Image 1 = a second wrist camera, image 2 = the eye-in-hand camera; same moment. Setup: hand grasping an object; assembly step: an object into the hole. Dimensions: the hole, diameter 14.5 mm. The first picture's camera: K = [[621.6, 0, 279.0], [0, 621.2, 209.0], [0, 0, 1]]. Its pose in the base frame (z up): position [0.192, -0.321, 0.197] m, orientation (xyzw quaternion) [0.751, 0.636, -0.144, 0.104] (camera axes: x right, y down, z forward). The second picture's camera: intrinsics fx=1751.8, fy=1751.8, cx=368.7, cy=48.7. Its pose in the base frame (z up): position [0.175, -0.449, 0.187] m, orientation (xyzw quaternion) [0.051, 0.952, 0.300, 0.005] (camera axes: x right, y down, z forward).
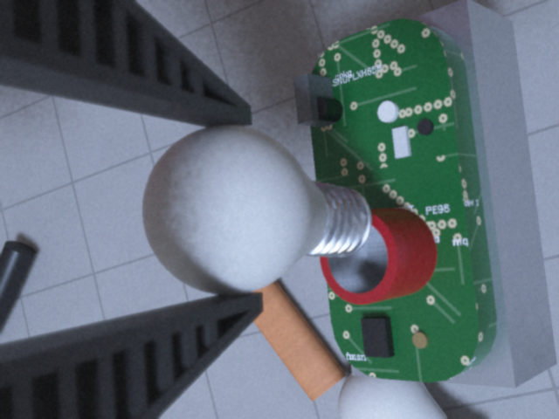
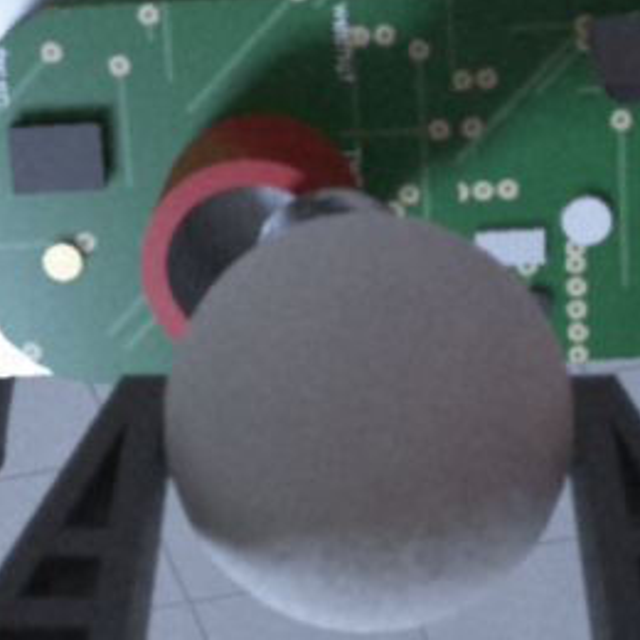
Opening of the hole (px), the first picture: [356, 256]
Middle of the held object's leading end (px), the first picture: [344, 222]
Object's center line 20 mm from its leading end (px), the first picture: [273, 214]
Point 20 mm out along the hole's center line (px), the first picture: [288, 265]
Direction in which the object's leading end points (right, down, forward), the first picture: [0.68, 0.08, 0.73]
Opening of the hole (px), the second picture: [250, 267]
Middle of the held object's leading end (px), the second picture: [332, 264]
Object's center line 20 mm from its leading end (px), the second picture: [354, 356]
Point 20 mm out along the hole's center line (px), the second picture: [232, 359]
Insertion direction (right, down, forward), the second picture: [0.00, -0.22, 0.98]
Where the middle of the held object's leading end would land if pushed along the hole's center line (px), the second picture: [333, 256]
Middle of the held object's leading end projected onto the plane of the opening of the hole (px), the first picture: [350, 221]
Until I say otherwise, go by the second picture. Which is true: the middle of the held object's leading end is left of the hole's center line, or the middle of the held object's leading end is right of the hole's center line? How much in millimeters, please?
6.8 mm right
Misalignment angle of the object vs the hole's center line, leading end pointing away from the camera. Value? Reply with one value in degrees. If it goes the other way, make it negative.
+1
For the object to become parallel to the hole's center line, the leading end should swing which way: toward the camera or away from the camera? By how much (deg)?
1 deg toward
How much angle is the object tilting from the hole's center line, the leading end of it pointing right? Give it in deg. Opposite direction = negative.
-6
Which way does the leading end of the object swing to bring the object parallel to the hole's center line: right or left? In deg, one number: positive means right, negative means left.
+6
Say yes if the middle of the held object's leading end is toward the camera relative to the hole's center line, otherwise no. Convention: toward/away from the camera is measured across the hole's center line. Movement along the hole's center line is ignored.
Yes
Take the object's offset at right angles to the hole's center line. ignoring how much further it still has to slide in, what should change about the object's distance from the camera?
make it farther
